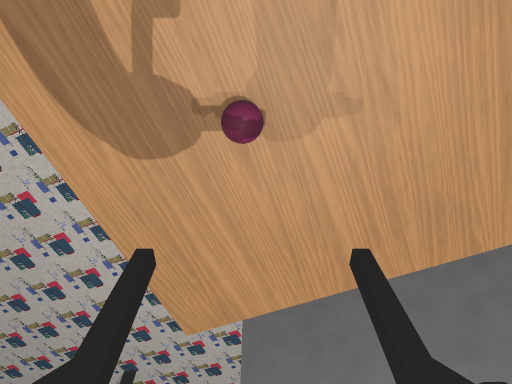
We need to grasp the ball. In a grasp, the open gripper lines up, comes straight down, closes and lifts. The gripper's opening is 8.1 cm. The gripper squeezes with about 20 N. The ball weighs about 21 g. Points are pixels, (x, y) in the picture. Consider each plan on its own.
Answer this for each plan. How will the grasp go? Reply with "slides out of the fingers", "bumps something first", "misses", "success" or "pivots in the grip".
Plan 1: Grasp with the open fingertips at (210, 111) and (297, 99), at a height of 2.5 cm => slides out of the fingers
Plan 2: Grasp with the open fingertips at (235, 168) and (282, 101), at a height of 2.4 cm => slides out of the fingers
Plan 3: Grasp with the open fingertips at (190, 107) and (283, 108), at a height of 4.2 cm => misses
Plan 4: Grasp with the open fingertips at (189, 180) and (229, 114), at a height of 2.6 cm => bumps something first
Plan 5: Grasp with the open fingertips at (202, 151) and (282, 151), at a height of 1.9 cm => misses
